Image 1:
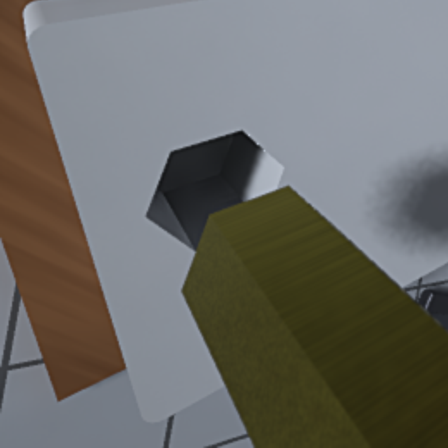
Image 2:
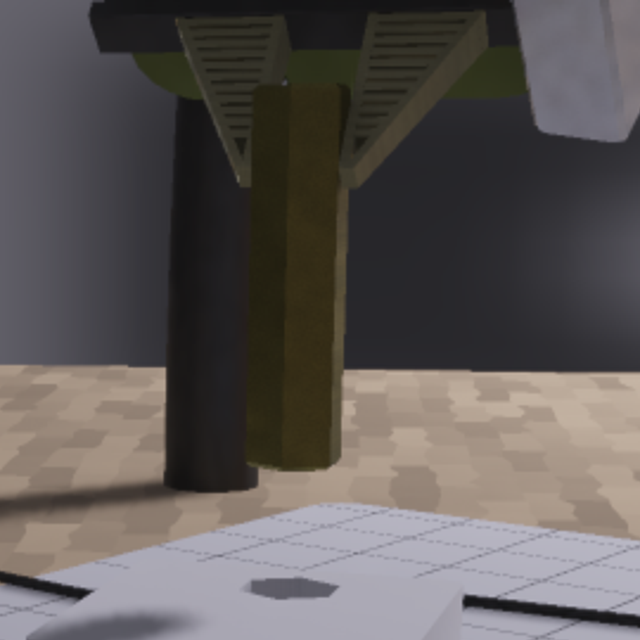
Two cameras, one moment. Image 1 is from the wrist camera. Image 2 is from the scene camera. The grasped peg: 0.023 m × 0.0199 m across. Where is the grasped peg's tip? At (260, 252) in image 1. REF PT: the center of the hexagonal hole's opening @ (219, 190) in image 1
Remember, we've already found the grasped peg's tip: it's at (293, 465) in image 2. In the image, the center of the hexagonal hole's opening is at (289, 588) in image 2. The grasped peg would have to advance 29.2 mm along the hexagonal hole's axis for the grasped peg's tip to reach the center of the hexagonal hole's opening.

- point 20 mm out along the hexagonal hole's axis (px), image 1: (249, 228)
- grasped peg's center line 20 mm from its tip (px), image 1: (306, 311)
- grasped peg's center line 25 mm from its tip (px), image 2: (295, 358)
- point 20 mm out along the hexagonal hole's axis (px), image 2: (291, 504)
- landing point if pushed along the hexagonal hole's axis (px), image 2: (290, 587)
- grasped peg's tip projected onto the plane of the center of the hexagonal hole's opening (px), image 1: (214, 192)
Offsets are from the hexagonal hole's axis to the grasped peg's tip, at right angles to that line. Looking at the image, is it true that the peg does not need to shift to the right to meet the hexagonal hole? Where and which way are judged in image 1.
No
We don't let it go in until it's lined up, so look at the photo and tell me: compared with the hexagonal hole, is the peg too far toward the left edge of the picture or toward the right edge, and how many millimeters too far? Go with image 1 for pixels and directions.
Toward the left edge, 0.9 mm
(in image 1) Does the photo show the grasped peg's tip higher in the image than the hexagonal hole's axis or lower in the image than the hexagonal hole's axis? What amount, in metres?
0.0001 m lower
